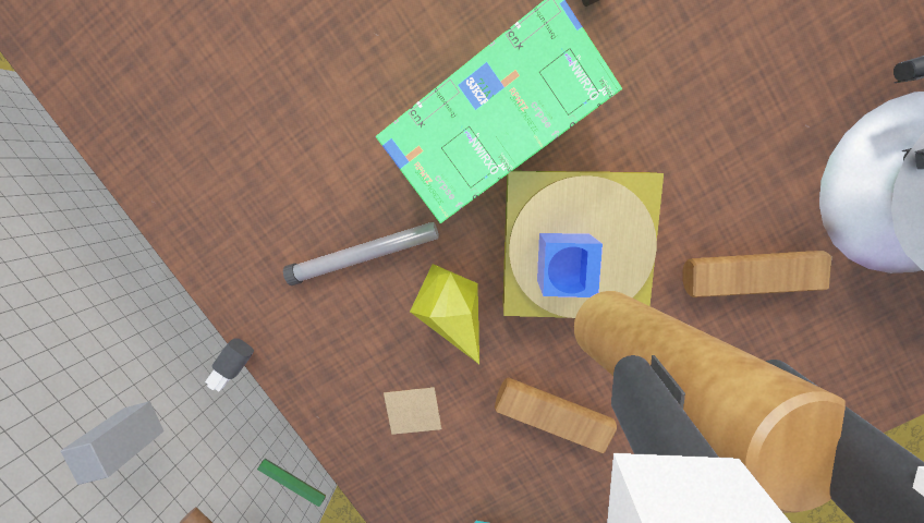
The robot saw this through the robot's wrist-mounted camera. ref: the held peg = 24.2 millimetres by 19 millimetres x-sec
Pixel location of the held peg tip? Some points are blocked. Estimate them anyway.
(605, 323)
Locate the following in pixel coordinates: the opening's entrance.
(572, 270)
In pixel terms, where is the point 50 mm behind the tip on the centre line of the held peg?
(701, 386)
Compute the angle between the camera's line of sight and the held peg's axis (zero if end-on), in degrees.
32 deg
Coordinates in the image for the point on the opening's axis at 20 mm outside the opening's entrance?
(579, 280)
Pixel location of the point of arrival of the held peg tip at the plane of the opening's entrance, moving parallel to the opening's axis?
(567, 270)
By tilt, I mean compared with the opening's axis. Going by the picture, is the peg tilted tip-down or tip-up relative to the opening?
tip-down
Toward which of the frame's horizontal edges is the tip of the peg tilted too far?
Toward the bottom edge
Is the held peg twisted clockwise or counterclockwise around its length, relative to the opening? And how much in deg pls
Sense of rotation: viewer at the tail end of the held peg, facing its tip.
0 deg
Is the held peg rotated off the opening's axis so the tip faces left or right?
Left
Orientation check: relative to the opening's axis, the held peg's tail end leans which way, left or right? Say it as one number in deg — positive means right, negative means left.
13
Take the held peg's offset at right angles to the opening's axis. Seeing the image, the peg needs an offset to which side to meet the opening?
The right
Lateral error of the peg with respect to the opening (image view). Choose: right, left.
Left
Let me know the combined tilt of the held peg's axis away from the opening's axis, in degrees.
13 deg
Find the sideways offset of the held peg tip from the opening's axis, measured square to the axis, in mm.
2.3 mm
